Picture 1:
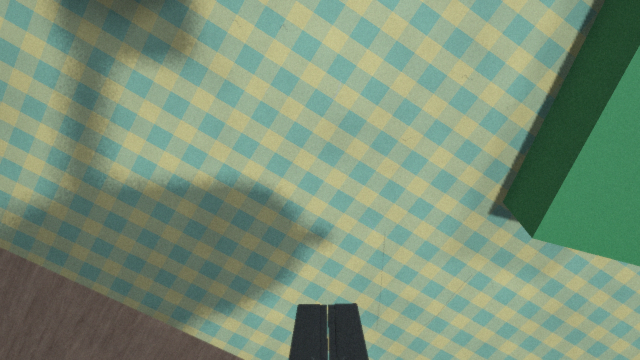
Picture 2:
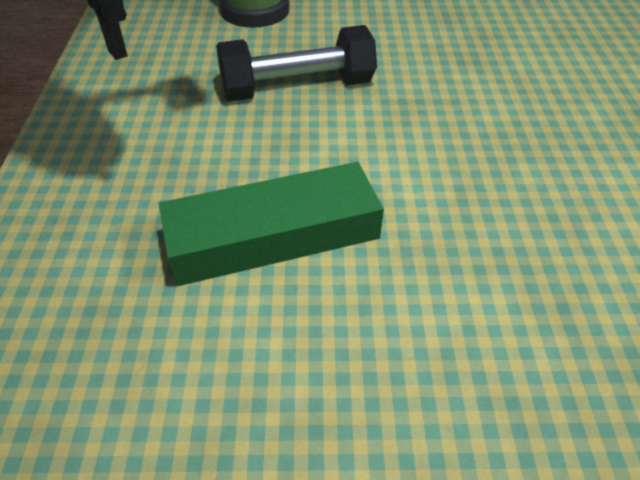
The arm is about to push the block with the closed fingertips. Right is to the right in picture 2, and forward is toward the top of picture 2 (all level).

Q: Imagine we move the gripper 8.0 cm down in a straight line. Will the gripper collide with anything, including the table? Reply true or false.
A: false
